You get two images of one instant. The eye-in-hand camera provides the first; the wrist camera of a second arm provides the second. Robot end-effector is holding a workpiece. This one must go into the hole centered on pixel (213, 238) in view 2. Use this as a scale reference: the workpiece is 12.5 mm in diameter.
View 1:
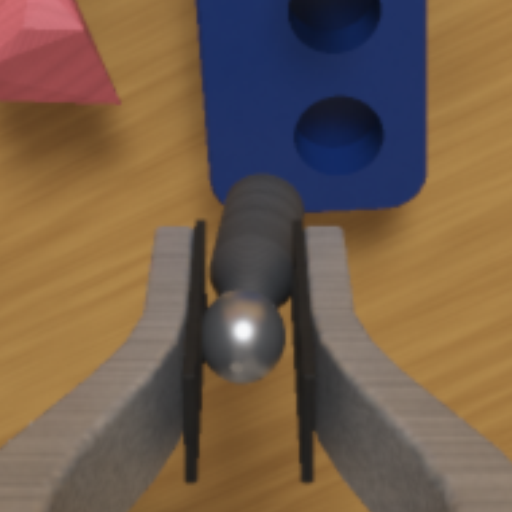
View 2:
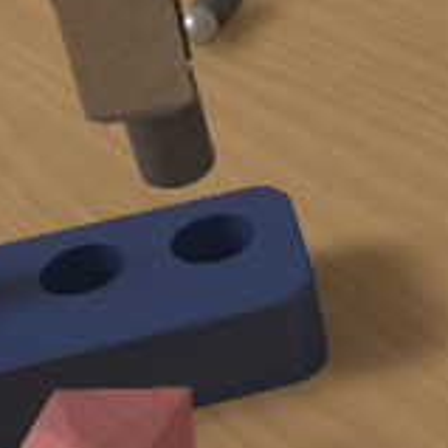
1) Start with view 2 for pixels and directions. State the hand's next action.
Tilt the workpiece's tail end 7° away from the viewer, pivoting on its leading end. Shift the workpiece 2.7 mm to the right and 13.5 mm away from the viewer. Then guide it straight in.
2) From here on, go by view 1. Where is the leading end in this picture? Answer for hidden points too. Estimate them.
(264, 207)
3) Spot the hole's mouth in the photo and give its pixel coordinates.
(338, 136)
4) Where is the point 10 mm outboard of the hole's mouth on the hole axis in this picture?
(343, 166)
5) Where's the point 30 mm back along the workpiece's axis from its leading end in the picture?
(241, 343)
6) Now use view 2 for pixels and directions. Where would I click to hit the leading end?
(178, 166)
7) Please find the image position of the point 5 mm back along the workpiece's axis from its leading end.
(171, 142)
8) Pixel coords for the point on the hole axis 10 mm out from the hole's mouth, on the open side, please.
(201, 192)
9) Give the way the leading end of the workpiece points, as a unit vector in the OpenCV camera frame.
[0.12, 0.76, 0.64]
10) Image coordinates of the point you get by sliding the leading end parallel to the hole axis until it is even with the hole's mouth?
(208, 282)
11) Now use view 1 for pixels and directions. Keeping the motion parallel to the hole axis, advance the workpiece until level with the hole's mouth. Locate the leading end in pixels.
(262, 129)
